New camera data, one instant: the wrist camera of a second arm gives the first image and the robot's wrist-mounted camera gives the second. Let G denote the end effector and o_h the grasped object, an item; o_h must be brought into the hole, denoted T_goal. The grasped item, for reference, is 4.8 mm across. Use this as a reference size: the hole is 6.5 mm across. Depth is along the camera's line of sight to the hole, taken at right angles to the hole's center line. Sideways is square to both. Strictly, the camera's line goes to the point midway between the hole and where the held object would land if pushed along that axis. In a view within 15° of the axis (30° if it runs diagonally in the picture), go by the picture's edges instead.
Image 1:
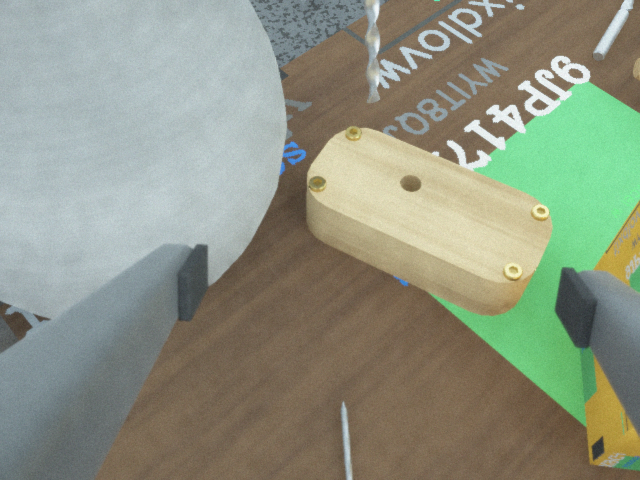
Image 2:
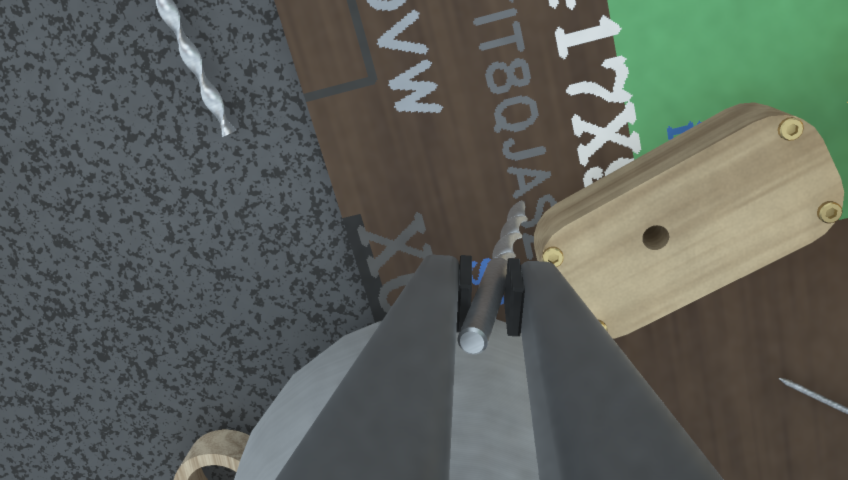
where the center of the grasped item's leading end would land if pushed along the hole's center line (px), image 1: (372, 104)

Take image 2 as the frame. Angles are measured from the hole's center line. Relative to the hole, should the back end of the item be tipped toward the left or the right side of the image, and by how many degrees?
Toward the right side, 9.1 degrees

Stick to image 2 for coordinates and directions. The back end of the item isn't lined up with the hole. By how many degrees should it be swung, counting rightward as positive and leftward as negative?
+9.1°
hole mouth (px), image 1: (410, 183)
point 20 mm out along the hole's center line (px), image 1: (420, 138)
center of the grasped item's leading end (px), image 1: (373, 100)

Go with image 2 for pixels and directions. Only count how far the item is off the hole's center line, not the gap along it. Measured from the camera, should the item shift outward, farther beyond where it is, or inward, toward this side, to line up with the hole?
Outward

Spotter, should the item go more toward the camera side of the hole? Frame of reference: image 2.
No
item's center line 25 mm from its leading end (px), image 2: (507, 245)
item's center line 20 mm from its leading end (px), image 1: (372, 46)
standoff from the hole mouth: 1.6 mm
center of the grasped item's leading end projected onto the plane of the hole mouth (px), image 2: (520, 207)
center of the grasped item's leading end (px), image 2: (520, 209)
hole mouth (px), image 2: (655, 237)

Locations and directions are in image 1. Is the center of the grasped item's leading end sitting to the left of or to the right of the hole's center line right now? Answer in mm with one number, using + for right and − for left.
-15.8

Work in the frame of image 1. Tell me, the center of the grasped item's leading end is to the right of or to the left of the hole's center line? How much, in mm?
15.8 mm left
